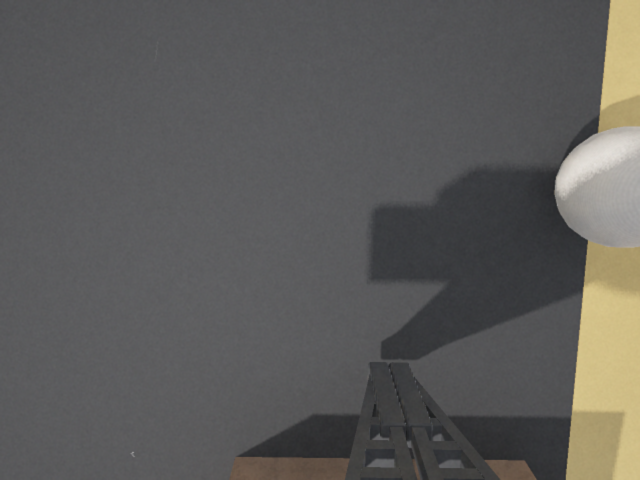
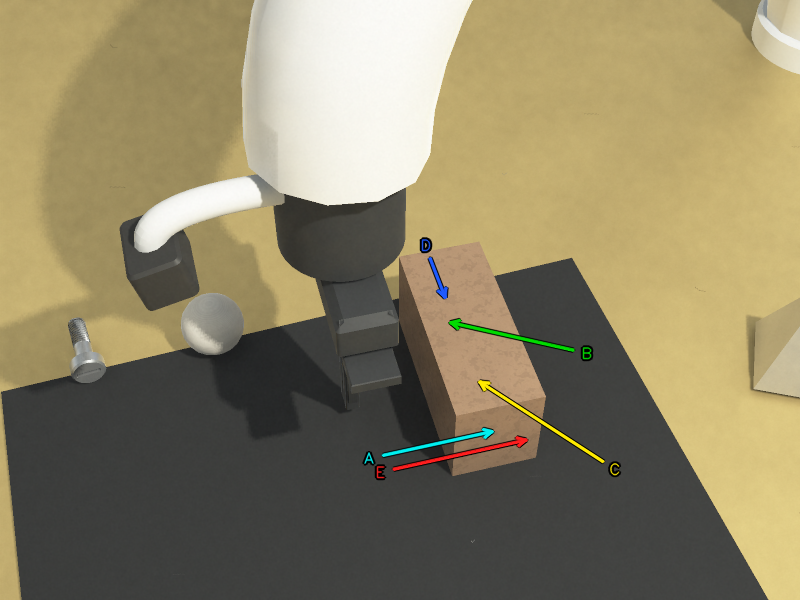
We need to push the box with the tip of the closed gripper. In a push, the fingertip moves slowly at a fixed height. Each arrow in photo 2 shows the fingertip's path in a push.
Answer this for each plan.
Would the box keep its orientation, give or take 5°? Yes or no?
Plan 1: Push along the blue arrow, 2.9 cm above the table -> Yes
